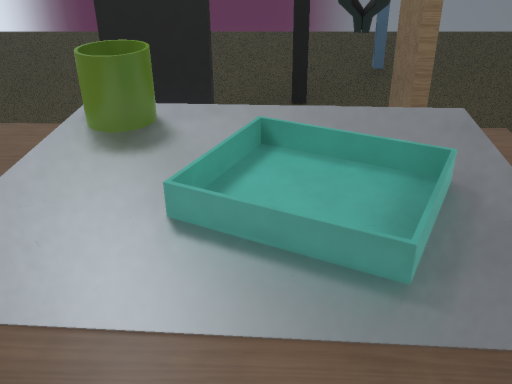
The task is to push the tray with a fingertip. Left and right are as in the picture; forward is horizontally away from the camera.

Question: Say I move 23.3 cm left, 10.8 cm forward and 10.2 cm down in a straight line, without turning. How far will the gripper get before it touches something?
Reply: About 18.2 cm
